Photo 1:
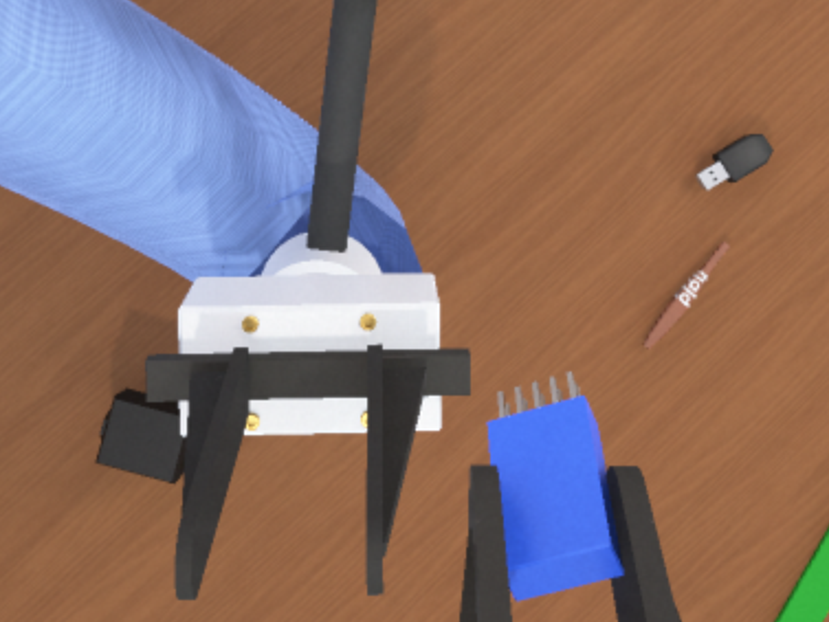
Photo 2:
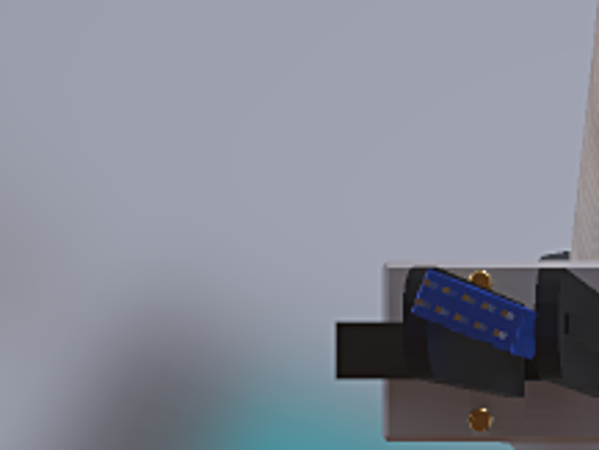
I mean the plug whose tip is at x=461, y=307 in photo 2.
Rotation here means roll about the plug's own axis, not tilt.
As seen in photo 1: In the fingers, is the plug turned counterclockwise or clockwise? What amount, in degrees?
counterclockwise, 21°
